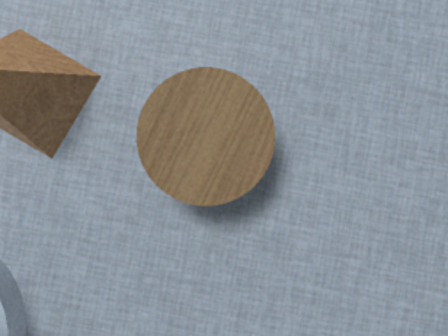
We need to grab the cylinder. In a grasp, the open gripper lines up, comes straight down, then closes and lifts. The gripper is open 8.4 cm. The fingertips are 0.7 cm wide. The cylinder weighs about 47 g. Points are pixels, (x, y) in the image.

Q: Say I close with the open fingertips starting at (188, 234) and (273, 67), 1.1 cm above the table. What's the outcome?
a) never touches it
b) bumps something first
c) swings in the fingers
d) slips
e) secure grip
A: e
